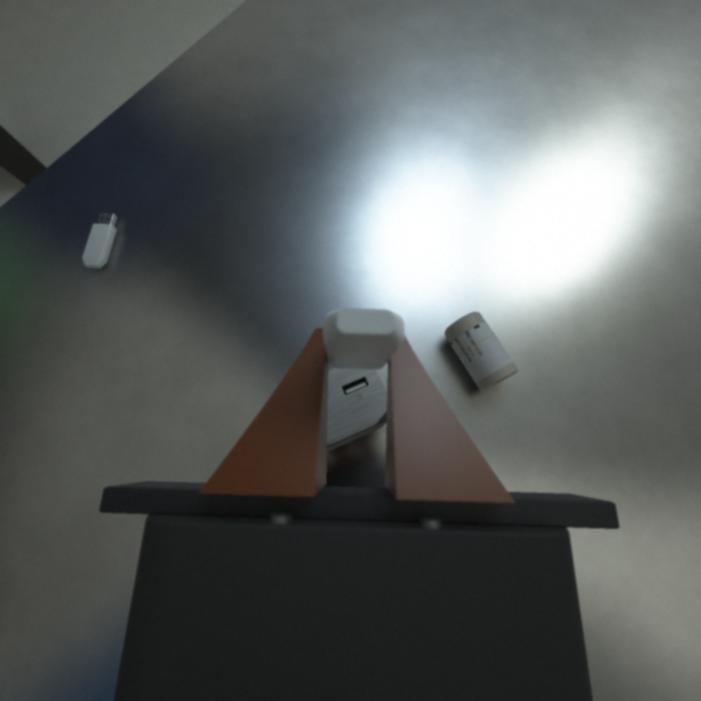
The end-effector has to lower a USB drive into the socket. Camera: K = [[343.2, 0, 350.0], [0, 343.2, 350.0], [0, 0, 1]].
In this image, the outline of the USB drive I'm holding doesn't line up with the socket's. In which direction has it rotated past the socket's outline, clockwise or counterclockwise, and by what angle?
Clockwise, 25°.
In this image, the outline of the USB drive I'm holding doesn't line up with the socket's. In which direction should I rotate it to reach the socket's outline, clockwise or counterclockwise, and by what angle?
Counterclockwise, 25°.
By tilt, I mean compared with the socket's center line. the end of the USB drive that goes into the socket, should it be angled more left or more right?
right
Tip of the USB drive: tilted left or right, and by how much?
Left by 2°
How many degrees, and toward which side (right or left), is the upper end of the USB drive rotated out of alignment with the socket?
2° to the right
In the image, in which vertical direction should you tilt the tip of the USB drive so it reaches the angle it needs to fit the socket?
Down
